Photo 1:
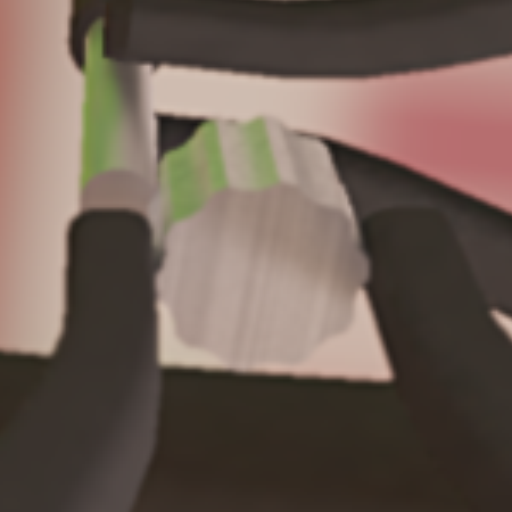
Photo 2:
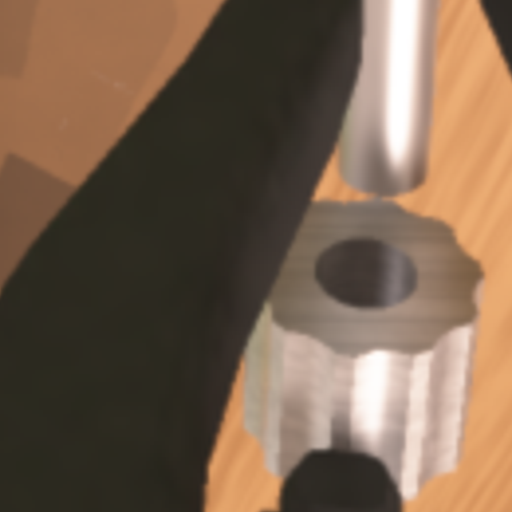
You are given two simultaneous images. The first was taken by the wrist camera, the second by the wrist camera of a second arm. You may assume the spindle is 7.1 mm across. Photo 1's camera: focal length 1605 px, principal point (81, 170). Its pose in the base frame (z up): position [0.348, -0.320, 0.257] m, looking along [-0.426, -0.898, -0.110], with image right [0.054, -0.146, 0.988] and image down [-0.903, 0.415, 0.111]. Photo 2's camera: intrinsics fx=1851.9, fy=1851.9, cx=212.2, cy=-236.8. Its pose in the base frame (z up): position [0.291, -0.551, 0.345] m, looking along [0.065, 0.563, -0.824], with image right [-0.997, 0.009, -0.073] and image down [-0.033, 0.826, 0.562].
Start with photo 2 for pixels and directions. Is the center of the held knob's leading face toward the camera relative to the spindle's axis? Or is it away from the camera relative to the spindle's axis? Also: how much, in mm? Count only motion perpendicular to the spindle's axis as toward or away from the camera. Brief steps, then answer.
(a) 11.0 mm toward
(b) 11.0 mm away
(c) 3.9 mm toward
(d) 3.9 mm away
Photo 2: leading end at (366, 273), spindle at (382, 166)
Photo 1: leading end at (246, 204), spindle at (118, 205)
Let g be the gap along the axis, d the offset away from photo 2's camera, and s the offset to the right in photo 2
s ≈ -0.8 mm
In photo 2 it looks 7.5 mm out along the axis: 0.78 g - 0.63 d = 7.5
In photo 1 it looks 11.0 mm across the axis (right is positive): -1.0 d - 0.03 s = 11.0
Solving: g = 0.8 mm, d = -11.0 mm
=> a
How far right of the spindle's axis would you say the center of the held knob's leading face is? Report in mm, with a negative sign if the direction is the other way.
-0.8
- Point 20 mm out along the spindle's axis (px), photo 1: (118, 323)
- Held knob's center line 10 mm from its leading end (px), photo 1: (256, 256)
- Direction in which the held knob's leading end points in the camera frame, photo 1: [0.01, -0.40, 0.91]
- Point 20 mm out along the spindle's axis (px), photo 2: (372, 360)
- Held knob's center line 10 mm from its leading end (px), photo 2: (357, 377)
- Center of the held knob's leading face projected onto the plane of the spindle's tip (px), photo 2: (366, 264)
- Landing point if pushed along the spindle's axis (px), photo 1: (245, 200)
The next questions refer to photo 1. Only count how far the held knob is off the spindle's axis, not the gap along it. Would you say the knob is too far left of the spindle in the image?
No
